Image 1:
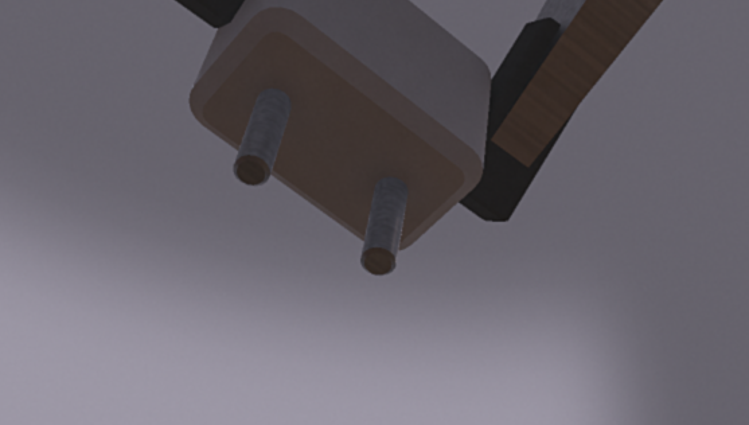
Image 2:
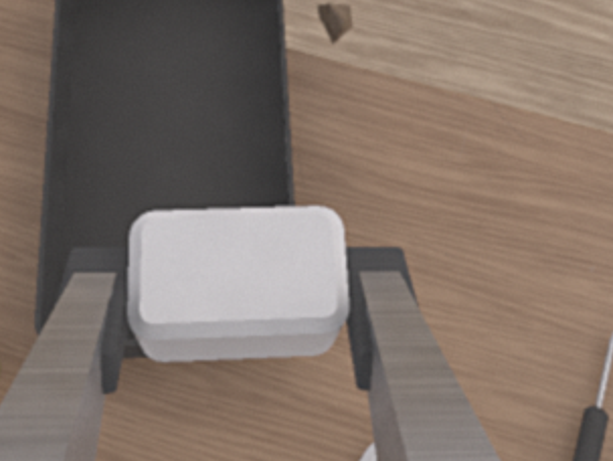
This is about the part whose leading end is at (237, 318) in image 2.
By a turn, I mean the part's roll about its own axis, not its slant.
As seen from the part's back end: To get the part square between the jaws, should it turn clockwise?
yes
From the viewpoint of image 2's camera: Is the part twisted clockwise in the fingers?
no
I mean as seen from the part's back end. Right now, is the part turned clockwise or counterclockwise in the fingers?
counterclockwise
